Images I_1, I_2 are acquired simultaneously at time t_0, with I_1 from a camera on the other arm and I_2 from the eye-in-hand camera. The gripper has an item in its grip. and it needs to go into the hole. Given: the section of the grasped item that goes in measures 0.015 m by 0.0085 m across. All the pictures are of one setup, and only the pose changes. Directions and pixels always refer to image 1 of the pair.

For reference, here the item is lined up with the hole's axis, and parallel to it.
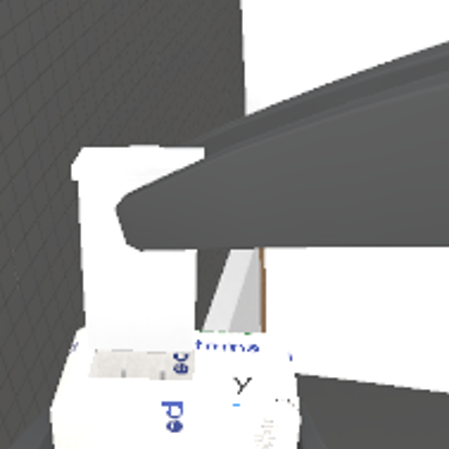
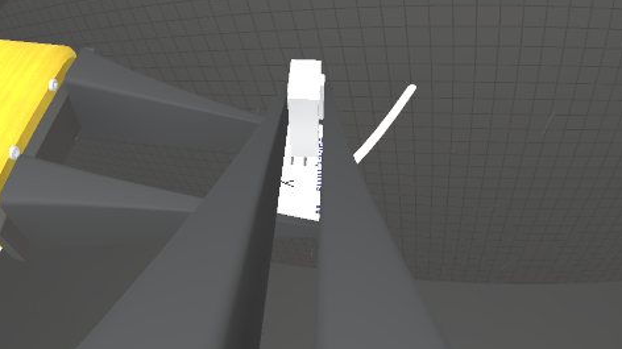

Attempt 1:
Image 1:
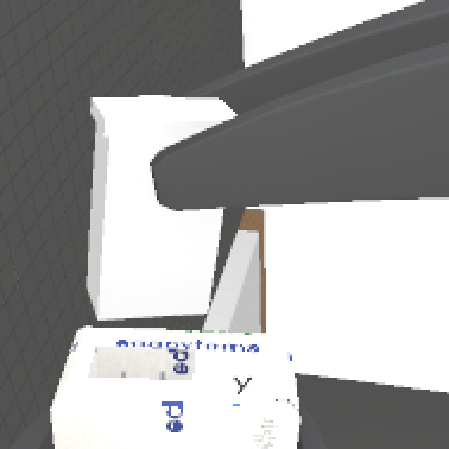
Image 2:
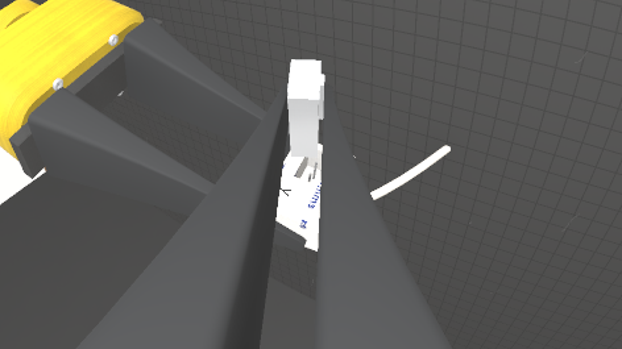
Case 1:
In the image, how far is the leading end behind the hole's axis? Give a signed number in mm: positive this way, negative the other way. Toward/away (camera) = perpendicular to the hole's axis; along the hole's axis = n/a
-4.2
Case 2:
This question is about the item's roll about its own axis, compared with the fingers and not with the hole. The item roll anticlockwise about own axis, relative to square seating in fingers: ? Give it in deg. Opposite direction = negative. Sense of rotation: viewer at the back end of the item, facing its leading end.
0

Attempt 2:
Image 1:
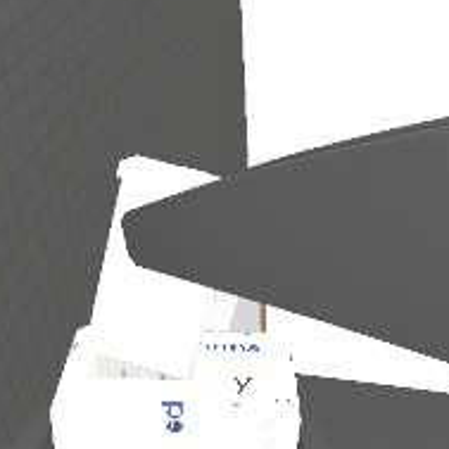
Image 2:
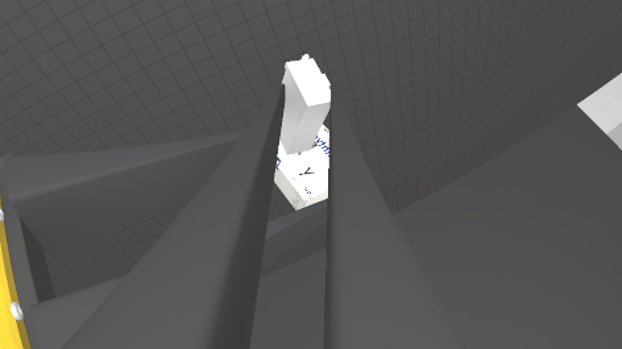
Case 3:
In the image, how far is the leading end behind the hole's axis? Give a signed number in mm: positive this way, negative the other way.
-1.8
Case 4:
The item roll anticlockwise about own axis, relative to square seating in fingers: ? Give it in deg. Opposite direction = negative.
27

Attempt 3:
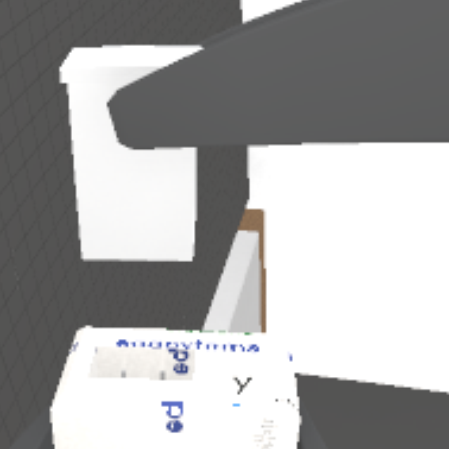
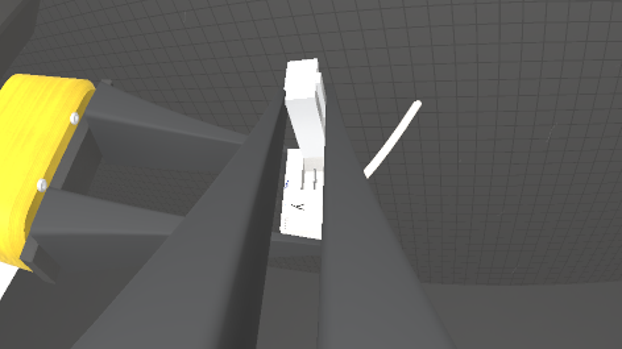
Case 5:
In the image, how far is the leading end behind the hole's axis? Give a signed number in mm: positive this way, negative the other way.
1.6
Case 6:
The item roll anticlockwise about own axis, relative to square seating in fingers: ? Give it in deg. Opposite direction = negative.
0

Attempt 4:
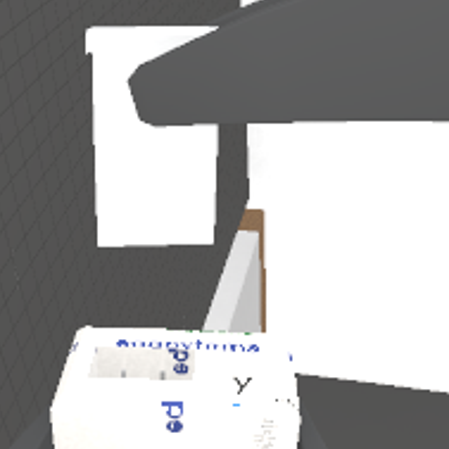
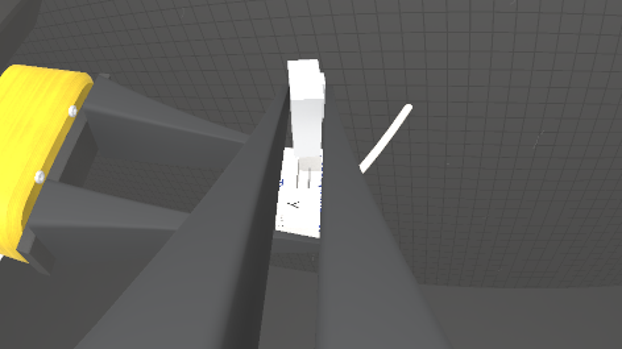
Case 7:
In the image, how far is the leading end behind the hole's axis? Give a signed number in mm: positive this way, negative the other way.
-1.3
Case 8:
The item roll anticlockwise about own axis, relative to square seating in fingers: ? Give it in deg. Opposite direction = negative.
8
